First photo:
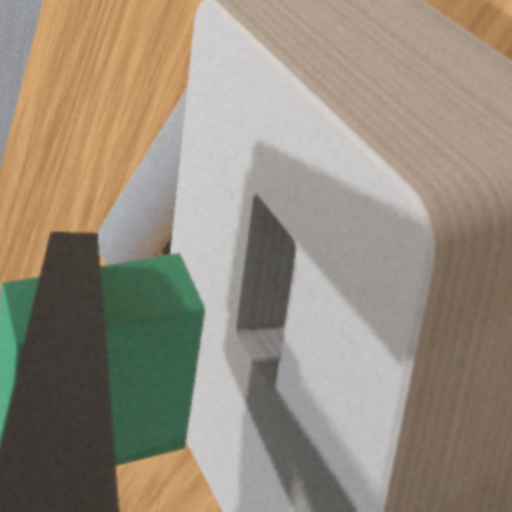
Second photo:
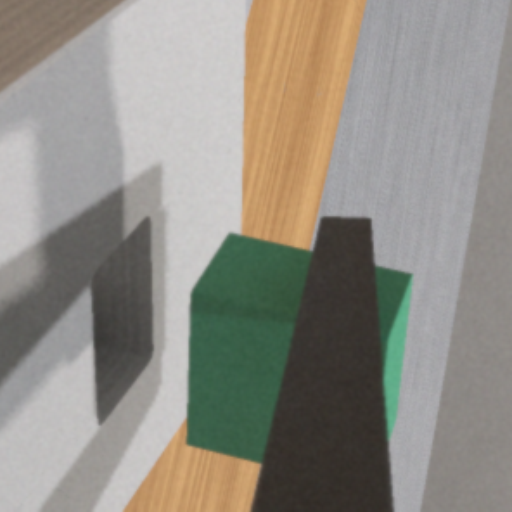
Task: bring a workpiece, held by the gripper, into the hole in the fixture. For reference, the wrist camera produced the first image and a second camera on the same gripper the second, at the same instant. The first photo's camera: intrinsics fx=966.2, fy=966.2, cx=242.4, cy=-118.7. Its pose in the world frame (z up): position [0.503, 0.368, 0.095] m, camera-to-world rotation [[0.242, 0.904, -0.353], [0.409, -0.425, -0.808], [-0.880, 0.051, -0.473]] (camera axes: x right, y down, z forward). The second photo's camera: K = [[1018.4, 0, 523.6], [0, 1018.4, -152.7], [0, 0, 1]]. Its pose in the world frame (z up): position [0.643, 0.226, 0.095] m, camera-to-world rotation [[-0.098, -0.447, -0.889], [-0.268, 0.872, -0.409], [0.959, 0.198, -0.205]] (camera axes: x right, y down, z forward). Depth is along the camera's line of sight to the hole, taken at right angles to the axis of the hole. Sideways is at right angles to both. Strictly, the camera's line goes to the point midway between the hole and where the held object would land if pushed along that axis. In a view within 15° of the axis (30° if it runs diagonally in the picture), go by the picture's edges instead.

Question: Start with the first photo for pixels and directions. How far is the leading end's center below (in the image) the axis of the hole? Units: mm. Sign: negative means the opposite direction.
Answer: 4
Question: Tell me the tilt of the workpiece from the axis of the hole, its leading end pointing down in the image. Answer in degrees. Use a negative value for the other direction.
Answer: 4.5
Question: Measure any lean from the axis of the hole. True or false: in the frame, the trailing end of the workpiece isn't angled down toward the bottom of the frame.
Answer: True
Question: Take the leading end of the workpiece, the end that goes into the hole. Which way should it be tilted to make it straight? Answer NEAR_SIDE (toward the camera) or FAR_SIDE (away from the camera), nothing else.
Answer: FAR_SIDE
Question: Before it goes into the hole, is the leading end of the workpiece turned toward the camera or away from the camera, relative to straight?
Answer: toward
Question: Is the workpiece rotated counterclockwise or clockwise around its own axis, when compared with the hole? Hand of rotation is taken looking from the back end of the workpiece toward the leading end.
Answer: clockwise
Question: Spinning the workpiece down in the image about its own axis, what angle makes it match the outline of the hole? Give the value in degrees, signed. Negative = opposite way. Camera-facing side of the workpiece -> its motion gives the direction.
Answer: -1.8
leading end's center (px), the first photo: (181, 350)
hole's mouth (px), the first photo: (264, 291)
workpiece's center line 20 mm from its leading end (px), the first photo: (27, 382)
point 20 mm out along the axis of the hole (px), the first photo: (128, 330)
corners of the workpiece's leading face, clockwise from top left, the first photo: (178, 250), (205, 308), (184, 451), (160, 386)
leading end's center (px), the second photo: (208, 337)
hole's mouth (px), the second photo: (124, 320)
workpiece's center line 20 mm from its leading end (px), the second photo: (369, 376)
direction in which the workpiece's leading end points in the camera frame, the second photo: [-0.98, -0.17, 0.11]
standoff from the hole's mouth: 13 mm
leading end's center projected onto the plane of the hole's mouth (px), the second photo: (114, 306)
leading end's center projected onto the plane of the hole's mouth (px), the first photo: (267, 323)
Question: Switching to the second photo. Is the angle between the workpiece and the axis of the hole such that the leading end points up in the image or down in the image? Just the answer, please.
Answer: down
